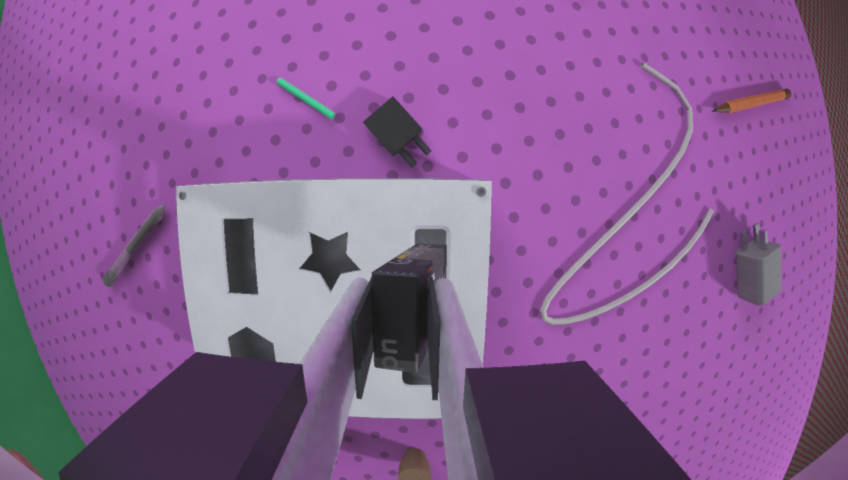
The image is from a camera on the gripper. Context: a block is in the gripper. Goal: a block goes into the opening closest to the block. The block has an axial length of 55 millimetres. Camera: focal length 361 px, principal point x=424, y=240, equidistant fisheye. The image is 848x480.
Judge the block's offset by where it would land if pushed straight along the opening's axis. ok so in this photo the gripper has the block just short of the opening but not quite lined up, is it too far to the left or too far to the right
too far to the left
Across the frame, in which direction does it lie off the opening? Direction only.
left
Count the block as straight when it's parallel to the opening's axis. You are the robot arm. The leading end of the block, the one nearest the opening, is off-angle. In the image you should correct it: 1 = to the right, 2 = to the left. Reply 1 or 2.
2
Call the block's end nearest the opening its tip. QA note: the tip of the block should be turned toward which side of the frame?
Left
